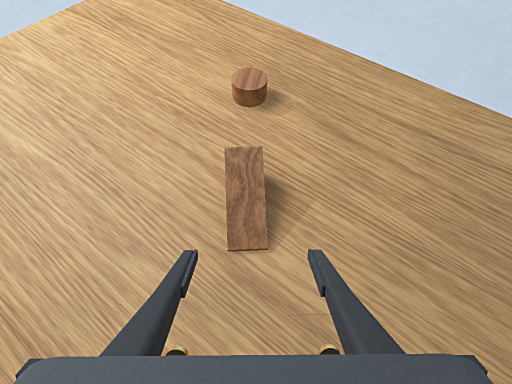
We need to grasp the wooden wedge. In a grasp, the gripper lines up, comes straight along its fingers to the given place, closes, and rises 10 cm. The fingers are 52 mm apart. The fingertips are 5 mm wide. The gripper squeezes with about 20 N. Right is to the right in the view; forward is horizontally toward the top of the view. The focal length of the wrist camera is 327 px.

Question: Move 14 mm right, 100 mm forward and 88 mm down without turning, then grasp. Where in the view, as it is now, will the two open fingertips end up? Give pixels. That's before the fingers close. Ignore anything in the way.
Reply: (239, 188) and (299, 188)

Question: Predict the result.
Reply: A finger hits the wooden wedge on the way in.

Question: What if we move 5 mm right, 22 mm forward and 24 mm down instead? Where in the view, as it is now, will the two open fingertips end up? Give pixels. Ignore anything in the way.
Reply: (216, 235) and (307, 235)

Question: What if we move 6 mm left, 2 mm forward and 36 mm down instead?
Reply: (195, 276) and (287, 275)

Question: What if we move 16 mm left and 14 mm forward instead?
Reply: (168, 227) and (273, 227)

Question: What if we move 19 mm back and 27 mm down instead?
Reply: (201, 311) and (303, 310)

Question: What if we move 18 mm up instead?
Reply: (192, 237) and (313, 237)

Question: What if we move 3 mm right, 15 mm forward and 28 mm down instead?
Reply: (212, 249) and (304, 249)

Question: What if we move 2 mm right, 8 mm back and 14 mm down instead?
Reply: (203, 280) and (308, 279)
